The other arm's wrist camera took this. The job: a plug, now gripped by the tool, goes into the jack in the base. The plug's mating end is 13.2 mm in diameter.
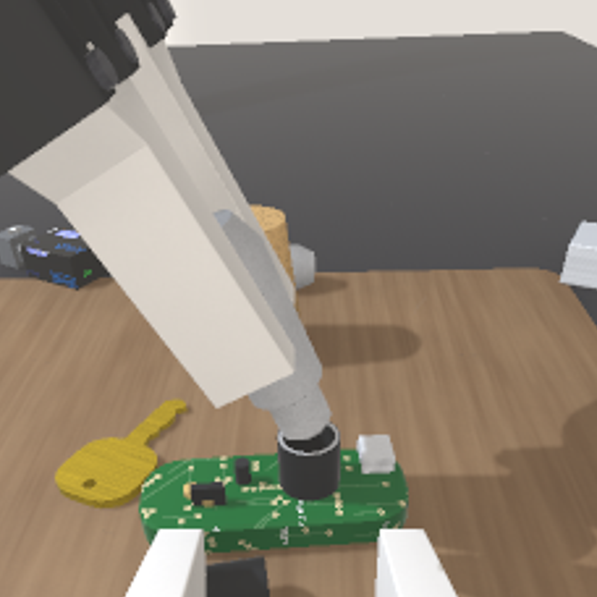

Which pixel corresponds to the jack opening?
(308, 435)

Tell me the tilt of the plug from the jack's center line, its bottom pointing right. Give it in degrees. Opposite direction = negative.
+22

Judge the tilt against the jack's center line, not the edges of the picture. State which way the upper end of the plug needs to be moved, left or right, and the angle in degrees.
Right, 22 degrees

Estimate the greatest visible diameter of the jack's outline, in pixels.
53 px

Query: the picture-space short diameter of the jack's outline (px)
32 px

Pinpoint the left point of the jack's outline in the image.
(282, 436)

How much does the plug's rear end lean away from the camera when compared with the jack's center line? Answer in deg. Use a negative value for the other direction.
-1

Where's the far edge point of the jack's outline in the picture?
(308, 420)

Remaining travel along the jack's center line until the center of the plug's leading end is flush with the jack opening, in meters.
0.004 m

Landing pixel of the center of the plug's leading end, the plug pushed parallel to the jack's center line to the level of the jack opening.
(309, 440)

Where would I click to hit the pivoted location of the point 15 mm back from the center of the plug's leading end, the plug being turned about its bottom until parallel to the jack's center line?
(308, 375)

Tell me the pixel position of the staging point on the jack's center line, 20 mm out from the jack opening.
(307, 367)

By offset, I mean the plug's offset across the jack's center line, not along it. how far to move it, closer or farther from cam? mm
farther, 2 mm

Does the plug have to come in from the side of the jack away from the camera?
No

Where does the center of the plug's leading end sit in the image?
(308, 427)

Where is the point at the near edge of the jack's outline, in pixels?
(309, 452)

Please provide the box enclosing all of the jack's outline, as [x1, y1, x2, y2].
[282, 420, 335, 452]

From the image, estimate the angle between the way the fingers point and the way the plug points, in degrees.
5 degrees
